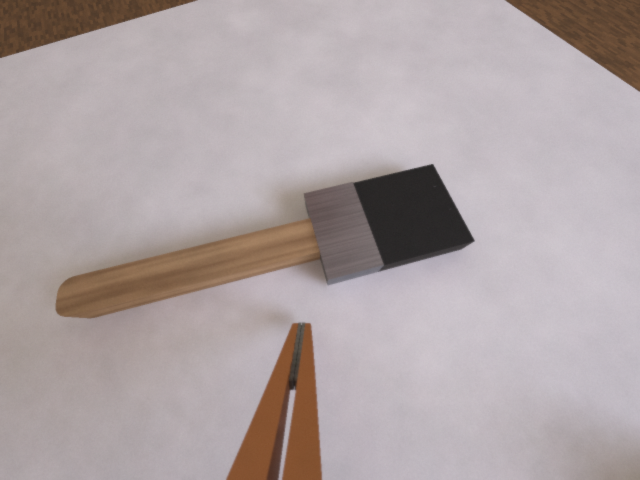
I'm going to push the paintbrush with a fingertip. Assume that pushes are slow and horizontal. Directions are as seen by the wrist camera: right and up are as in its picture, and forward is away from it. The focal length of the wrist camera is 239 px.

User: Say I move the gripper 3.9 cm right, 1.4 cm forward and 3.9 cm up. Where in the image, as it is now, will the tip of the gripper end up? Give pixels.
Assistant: (381, 238)

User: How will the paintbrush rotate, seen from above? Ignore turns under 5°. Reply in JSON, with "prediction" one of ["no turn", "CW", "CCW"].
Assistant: {"prediction": "CCW"}

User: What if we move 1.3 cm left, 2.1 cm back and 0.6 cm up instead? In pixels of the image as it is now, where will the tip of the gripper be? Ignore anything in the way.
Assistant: (261, 329)

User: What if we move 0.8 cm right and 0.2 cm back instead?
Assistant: (320, 328)

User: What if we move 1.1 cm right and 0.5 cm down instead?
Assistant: (326, 337)
